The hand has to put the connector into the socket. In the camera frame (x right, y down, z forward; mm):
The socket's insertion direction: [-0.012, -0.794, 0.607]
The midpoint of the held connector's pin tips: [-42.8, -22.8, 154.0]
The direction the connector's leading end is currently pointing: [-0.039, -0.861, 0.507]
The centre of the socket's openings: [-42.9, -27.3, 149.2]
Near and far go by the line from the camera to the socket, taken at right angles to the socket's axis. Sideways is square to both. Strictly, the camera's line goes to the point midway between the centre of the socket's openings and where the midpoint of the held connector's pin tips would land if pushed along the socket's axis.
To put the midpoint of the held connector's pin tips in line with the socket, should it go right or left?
left

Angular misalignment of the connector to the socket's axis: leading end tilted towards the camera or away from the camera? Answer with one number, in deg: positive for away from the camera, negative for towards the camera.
-6

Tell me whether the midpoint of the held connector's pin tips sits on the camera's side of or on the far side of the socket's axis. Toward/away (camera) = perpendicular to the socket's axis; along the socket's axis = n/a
far side

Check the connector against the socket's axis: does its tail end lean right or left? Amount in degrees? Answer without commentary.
right, 4°
